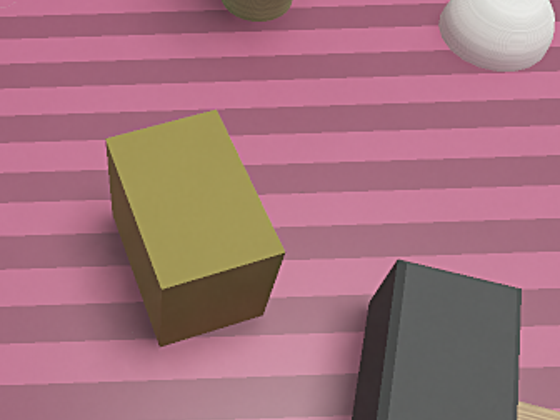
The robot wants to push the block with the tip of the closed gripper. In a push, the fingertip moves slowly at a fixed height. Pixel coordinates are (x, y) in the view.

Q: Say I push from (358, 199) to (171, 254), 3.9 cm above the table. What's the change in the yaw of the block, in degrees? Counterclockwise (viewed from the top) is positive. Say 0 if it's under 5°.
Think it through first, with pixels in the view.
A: In the view, it goes mostly left.
The center of mass is at (187, 230). Projected to the push's height, it's at (188, 219).
The push's line passes below the center of mass.
Pushing left, below the center of mass, turns it clockwise.
Answer: -59
